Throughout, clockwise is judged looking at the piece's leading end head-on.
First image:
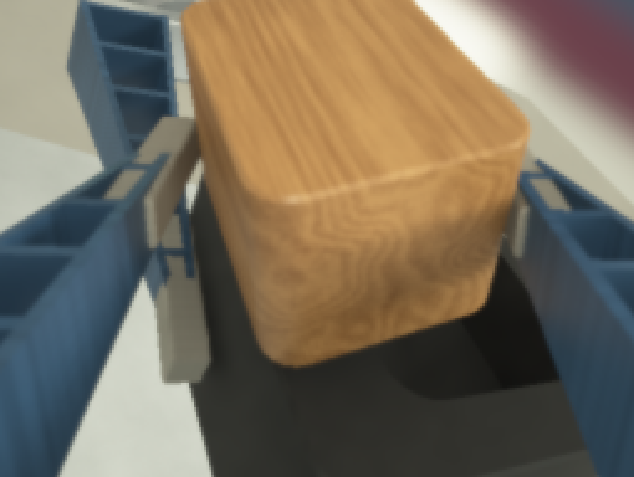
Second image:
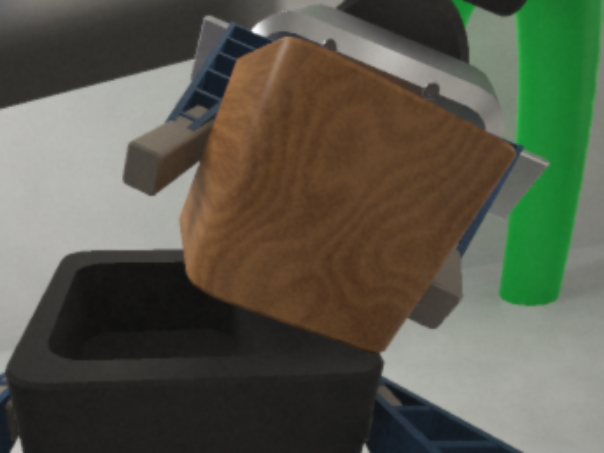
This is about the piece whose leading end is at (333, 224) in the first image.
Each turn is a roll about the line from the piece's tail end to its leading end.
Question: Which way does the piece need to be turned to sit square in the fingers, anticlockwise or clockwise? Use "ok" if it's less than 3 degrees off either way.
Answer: anticlockwise

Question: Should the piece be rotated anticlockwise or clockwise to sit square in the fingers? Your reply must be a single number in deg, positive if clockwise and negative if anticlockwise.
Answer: -21
